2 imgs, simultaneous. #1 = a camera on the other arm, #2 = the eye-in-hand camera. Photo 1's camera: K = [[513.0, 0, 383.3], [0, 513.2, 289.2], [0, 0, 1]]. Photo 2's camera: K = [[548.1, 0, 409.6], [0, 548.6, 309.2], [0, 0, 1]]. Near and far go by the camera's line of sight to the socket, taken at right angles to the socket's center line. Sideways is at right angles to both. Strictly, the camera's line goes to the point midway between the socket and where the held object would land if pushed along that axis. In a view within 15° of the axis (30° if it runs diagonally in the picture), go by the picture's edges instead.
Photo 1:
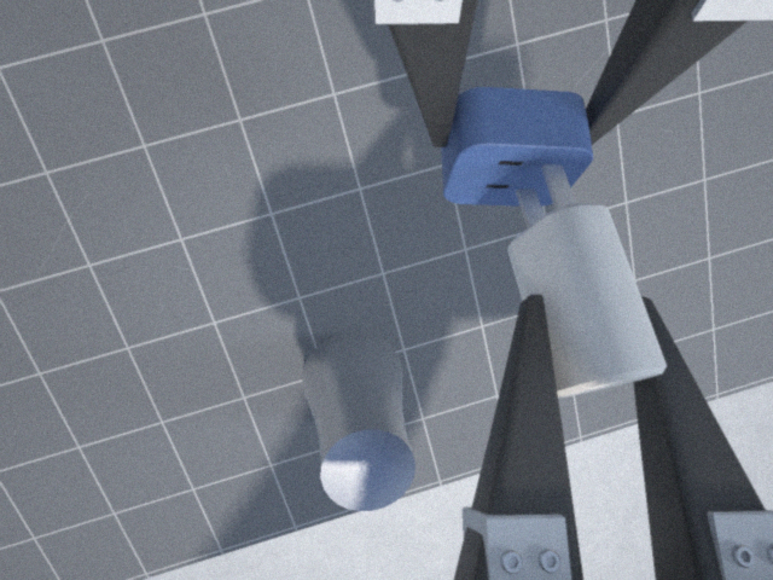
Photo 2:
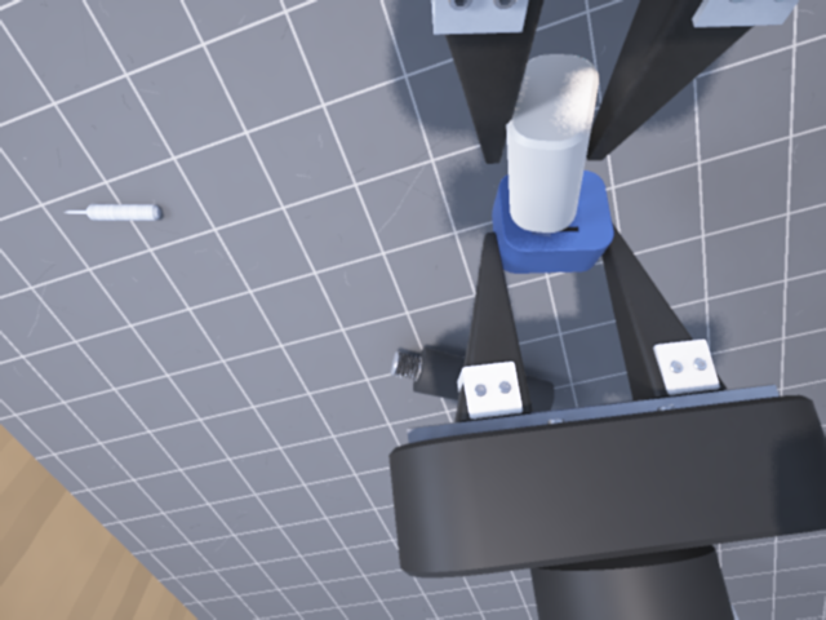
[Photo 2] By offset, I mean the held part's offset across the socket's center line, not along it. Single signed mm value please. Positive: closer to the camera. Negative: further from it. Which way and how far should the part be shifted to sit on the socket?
-7.0
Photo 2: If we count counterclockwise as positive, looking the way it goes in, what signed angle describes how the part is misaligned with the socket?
-15°
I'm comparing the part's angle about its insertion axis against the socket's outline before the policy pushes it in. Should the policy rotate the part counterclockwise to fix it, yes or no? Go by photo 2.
Yes.
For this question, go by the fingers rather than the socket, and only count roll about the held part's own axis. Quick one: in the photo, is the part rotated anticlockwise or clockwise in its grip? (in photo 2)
It's rotated clockwise in its grip.
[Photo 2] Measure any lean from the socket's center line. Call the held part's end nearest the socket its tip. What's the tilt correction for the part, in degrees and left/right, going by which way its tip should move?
9° left
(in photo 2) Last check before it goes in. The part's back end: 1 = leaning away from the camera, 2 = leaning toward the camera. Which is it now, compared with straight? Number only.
2
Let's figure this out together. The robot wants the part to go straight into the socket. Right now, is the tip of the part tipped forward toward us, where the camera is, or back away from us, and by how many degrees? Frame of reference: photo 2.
Back away from us, 5 degrees.
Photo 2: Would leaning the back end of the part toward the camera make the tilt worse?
Yes
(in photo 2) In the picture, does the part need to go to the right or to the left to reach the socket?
It needs to go to the right.
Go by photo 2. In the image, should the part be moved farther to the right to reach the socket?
Yes
